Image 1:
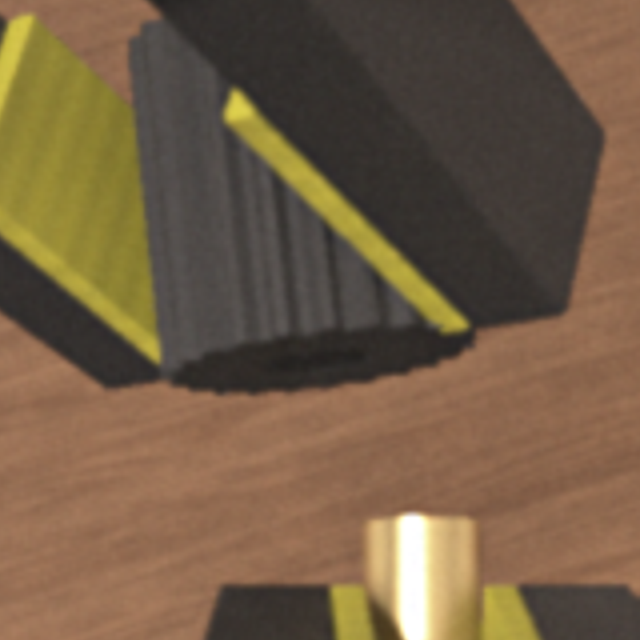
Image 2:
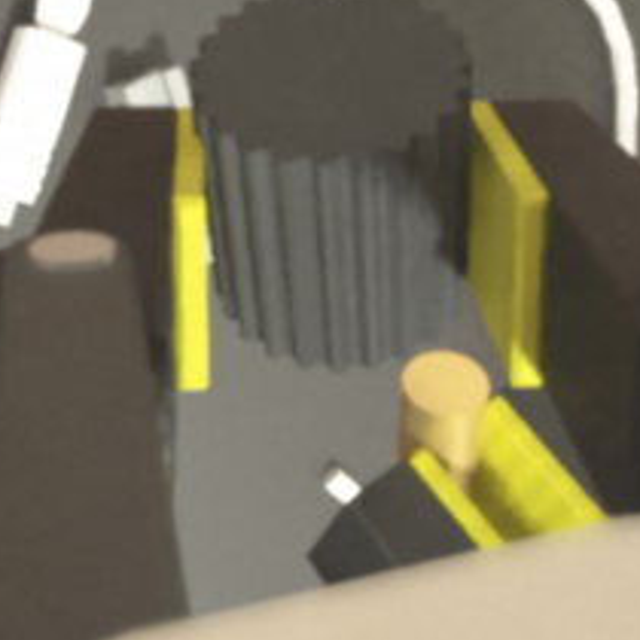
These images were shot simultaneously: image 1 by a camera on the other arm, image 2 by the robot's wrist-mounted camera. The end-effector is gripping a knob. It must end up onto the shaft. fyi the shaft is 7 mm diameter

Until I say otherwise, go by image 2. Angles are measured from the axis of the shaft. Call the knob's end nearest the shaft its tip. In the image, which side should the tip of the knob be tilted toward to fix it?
Left

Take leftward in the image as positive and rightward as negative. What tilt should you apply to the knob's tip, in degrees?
4°

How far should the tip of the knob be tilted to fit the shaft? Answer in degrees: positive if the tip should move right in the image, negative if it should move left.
-4°

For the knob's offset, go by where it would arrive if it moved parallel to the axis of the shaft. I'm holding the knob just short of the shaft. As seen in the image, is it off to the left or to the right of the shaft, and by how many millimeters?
To the left, 9.0 mm

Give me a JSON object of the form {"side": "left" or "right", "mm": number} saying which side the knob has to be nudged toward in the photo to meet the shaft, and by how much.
{"side": "right", "mm": 9.0}

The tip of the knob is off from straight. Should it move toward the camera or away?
toward

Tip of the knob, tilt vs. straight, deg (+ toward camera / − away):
-4°

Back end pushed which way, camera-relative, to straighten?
Away from the camera.
